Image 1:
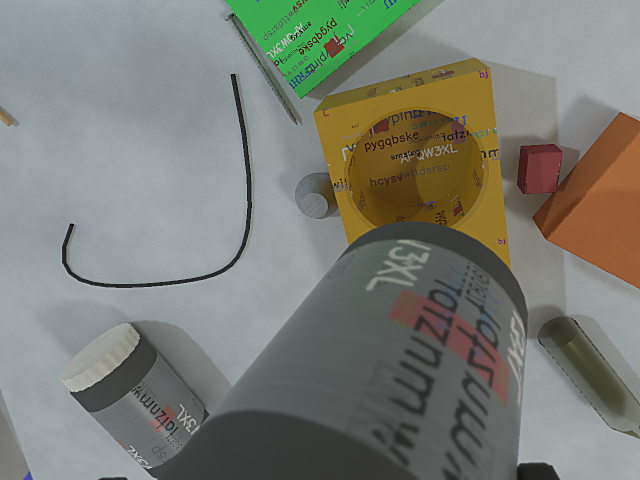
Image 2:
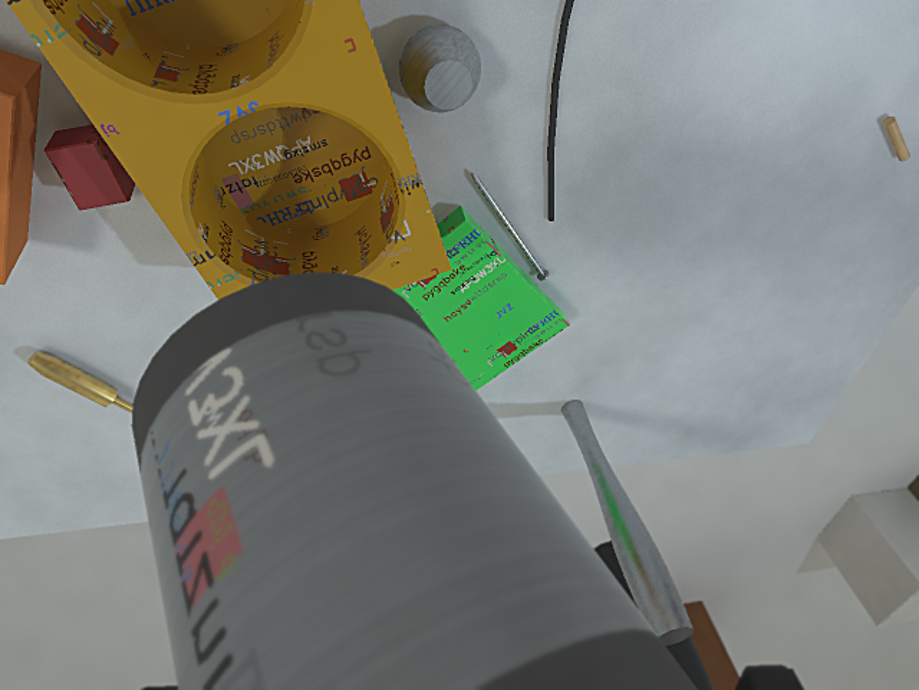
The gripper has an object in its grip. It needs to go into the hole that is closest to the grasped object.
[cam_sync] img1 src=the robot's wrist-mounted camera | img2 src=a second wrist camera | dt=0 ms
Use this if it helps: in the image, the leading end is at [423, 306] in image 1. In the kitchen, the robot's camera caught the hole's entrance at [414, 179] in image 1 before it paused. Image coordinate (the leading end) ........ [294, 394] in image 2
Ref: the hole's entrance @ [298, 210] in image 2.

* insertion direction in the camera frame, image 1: [0.15, -0.46, 0.87]
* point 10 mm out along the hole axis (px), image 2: [298, 226]
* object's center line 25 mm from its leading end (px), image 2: [332, 479]
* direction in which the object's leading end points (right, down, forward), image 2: [-0.46, -0.59, 0.66]
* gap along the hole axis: 0.0952 m
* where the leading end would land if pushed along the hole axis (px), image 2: [290, 182]
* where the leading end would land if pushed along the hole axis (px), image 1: [414, 198]

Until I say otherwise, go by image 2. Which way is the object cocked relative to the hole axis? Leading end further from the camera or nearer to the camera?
further

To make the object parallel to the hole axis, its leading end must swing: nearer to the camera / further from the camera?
nearer

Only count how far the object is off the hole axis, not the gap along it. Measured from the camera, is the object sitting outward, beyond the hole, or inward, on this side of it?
Inward

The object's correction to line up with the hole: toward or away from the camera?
Away

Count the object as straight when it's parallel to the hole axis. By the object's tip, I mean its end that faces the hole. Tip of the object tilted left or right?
Left

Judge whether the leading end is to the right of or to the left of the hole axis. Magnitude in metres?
0.0023 m left

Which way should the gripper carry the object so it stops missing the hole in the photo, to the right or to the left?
It should carry it to the right.
